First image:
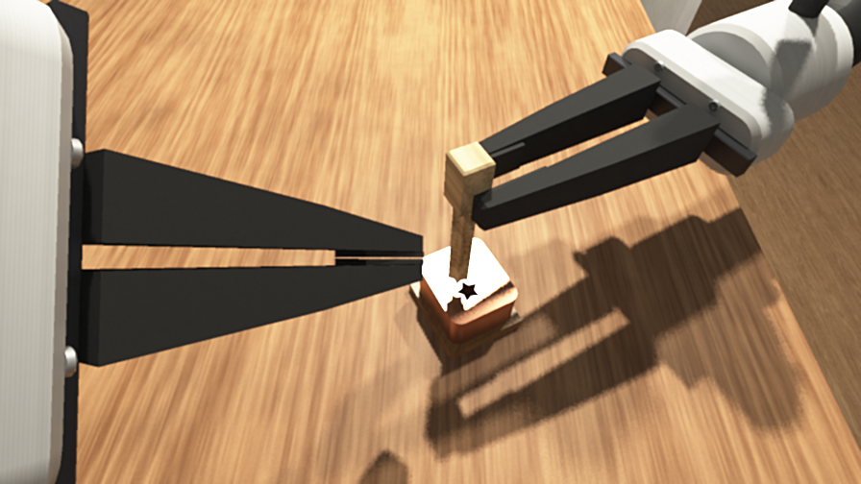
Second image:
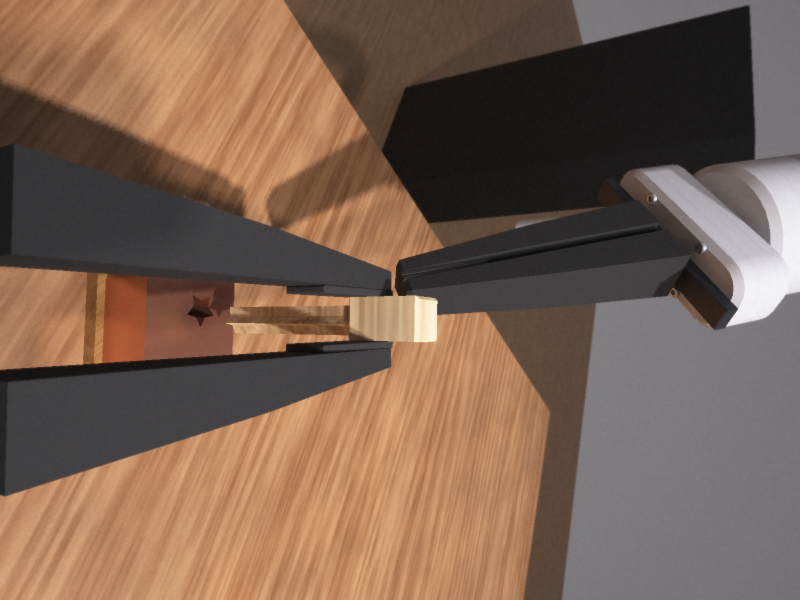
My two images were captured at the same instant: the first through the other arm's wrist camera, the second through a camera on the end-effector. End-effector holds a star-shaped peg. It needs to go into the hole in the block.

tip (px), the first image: (458, 275)
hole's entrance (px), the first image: (468, 290)
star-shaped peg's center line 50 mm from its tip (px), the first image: (464, 214)
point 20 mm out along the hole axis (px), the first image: (470, 270)
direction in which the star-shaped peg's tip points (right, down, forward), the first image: [-0.01, 0.59, 0.80]
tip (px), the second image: (235, 318)
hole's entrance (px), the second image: (200, 309)
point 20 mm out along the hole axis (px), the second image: (237, 309)
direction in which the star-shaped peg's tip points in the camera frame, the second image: [-0.86, 0.02, 0.51]
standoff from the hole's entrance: 14 mm
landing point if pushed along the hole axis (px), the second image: (211, 318)
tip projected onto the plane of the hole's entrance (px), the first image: (456, 289)

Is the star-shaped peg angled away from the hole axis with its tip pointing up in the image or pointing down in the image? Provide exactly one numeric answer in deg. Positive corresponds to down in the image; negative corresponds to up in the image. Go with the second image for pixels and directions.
0

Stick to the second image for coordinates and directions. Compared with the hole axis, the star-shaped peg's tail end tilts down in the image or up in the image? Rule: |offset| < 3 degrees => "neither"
neither
